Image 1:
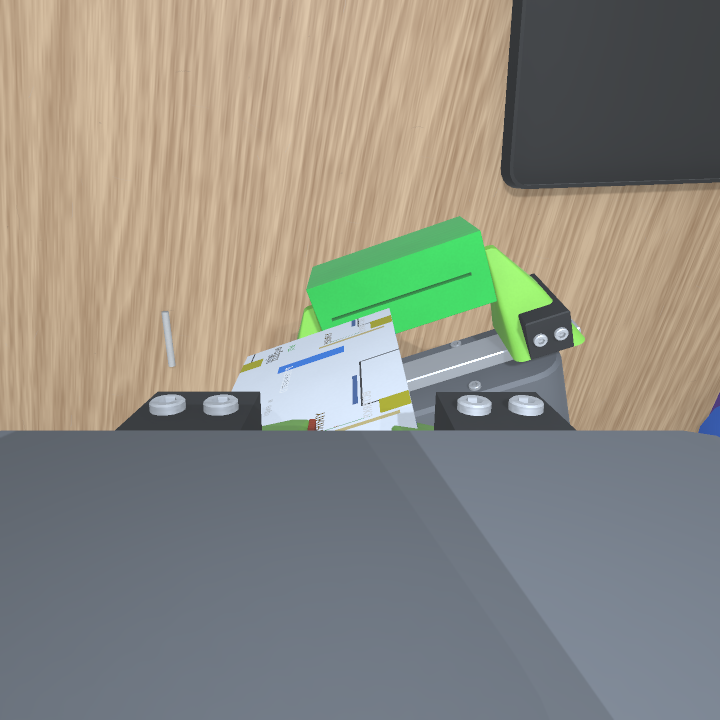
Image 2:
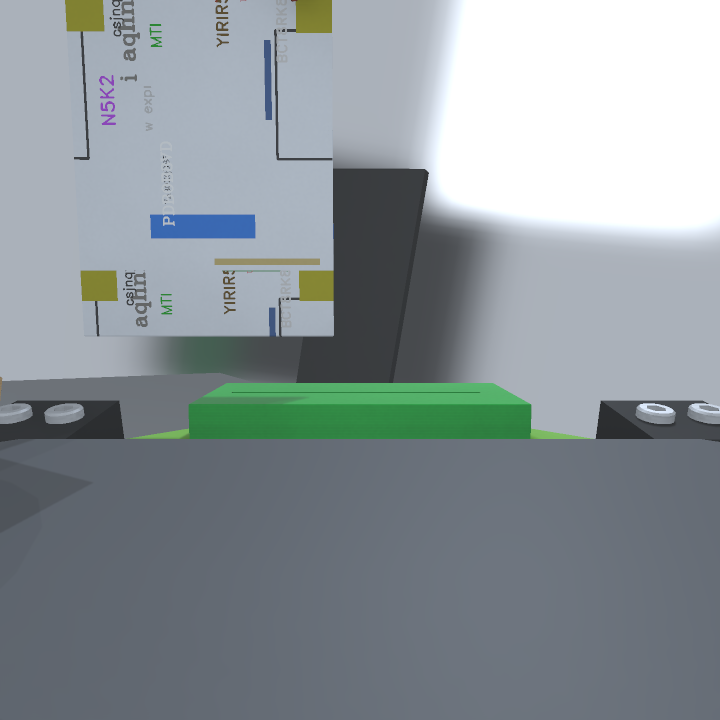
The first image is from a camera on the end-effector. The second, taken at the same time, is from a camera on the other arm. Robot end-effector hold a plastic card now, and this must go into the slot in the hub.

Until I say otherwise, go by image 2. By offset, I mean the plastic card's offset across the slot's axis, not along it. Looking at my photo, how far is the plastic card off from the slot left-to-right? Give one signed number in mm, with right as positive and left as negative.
-31.4 mm
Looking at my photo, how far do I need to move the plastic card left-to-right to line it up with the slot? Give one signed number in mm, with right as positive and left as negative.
+31.4 mm
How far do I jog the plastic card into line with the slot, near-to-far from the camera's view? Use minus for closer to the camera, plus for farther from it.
-5.6 mm
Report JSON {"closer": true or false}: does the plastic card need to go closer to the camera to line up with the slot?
{"closer": true}
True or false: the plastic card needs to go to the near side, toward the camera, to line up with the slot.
True
